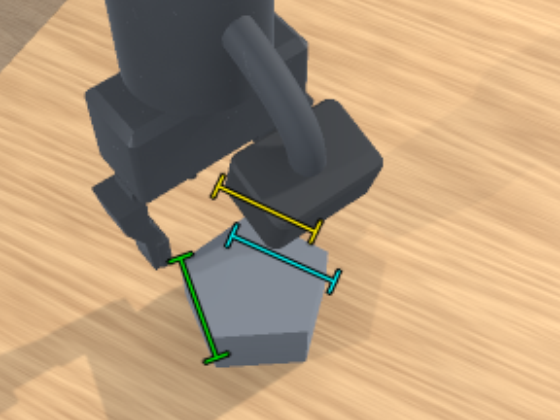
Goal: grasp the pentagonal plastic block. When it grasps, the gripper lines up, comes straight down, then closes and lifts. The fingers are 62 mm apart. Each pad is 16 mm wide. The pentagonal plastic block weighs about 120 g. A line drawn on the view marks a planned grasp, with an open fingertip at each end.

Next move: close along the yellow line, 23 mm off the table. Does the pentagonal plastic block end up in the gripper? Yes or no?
No
